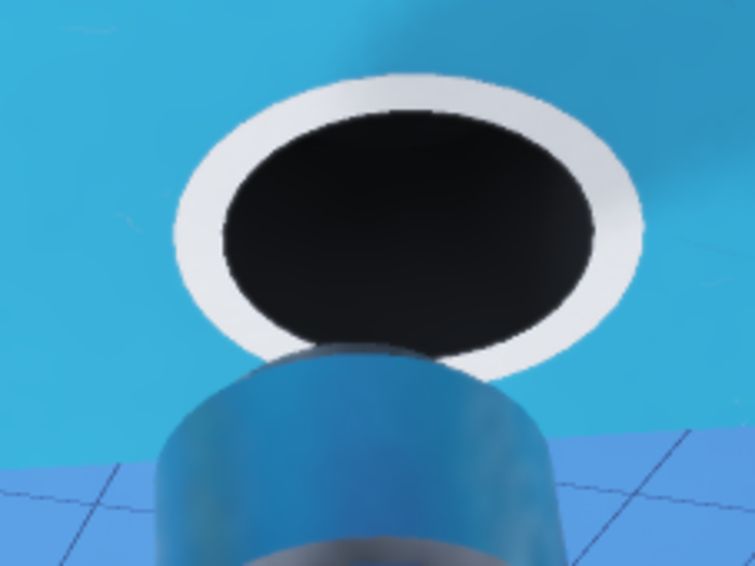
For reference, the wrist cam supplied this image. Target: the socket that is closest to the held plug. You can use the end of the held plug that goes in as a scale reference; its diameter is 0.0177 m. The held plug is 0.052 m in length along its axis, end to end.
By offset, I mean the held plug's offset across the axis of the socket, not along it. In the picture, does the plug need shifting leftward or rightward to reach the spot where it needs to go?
It needs shifting rightward.
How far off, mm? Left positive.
3 mm
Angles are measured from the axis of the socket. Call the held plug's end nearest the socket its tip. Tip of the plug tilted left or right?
Left
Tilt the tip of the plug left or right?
Right
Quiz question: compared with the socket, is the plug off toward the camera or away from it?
Toward it
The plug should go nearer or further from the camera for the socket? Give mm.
Further, 1 mm.
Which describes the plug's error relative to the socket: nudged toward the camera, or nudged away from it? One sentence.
It's nudged toward the camera.
